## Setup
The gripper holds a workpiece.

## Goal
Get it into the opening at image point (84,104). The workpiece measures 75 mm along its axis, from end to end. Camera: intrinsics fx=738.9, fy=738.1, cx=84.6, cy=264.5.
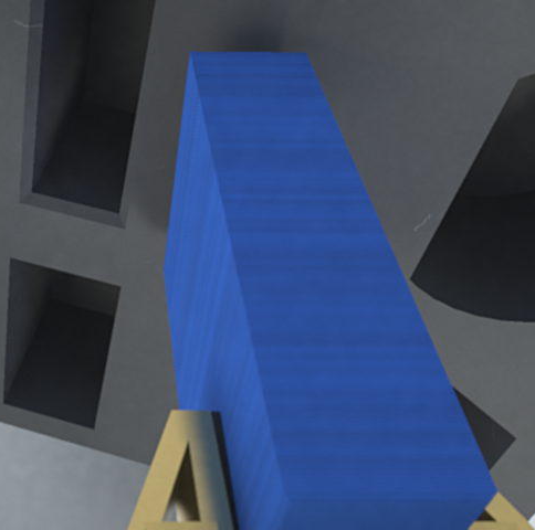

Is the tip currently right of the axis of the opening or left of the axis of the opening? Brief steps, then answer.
Tip at (225, 172), opening at (84, 104)
Gap along the axis ≈ 6.9 mm
Pushed straight in, it lands at (229, 152)
Its miss has a component of 152.7 px right
Scale that way ≈ 5.39 px/mm
Offset = 152.7 / 5.39 = 28.3 mm
=> right

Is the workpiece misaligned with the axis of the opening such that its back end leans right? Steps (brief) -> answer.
Tip at (225, 172)
50 mm back along its center line: (279, 409)
If it were straight, that would be at (178, 380)
The difference has a component of 107.3 px right
At about 7.81 px/mm, that's 107.3 / 7.81 = 13.7 mm
Its back end leans asin(13.7 / 50) = 16° that way, so its tip points left
=> yes

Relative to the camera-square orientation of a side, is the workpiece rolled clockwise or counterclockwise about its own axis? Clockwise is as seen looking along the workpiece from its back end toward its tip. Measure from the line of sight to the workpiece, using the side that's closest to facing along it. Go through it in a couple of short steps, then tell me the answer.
Across its tip, its midline runs from (178, 172) to (271, 172)
Square to the camera, that would run from (179, 183) to (272, 161)
So it's rolled about 18° clockwise
=> clockwise

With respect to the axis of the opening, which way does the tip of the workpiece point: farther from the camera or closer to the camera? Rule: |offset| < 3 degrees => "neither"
neither

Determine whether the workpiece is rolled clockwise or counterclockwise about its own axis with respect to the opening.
counterclockwise

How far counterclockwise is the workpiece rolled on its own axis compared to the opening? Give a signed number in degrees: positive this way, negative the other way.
+5
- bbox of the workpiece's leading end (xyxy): [166, 53, 300, 265]
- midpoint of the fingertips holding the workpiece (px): (283, 441)
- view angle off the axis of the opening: 32 degrees
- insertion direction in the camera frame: [0.26, -0.62, 0.74]
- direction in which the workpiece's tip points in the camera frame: [-0.01, -0.70, 0.71]
